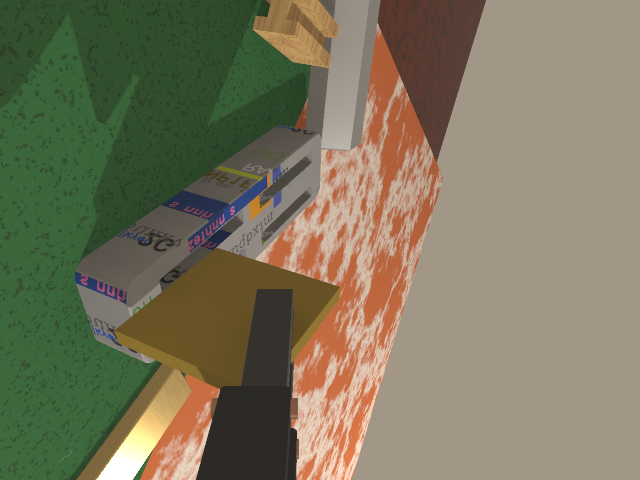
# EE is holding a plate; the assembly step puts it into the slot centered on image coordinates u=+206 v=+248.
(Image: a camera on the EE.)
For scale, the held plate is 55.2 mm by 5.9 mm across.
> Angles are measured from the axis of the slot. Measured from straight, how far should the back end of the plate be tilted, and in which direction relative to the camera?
2°, away from the camera
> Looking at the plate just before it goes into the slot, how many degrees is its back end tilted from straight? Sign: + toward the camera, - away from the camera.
+2°
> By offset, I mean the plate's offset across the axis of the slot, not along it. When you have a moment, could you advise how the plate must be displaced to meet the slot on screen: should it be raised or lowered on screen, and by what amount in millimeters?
Raised, 20 mm
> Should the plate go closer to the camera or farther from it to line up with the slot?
Farther
